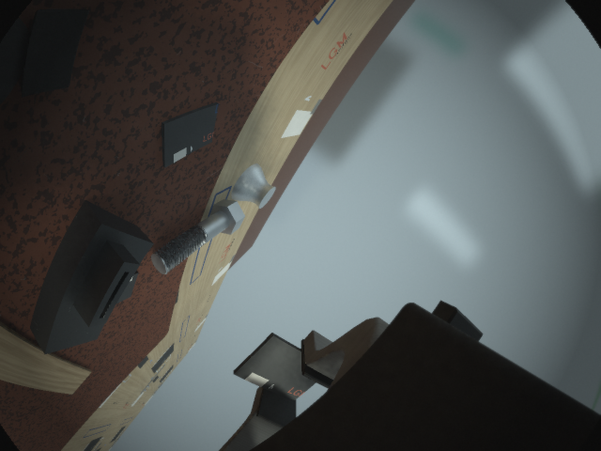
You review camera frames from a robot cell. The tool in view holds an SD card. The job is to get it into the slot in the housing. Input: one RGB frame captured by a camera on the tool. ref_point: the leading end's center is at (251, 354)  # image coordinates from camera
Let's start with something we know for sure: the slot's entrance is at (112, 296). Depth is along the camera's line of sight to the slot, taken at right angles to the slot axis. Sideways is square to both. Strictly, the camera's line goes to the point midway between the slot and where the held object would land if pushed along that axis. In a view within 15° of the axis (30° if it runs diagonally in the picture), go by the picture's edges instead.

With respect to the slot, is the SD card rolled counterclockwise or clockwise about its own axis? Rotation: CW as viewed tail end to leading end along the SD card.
Counterclockwise
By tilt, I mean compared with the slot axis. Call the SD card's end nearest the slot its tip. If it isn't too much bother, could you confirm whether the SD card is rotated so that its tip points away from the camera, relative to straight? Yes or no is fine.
No
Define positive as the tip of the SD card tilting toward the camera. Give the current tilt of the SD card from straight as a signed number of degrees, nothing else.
15.5
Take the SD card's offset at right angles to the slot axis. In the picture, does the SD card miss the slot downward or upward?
It misses upward in the picture.
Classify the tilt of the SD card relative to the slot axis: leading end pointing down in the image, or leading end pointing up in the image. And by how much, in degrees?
Down, 6.6 deg
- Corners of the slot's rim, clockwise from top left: (125, 272), (129, 272), (103, 317), (99, 318)
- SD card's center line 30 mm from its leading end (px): (309, 382)
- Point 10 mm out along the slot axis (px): (128, 314)
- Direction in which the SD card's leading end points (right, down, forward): [-0.72, -0.64, -0.27]
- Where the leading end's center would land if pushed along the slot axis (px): (142, 260)
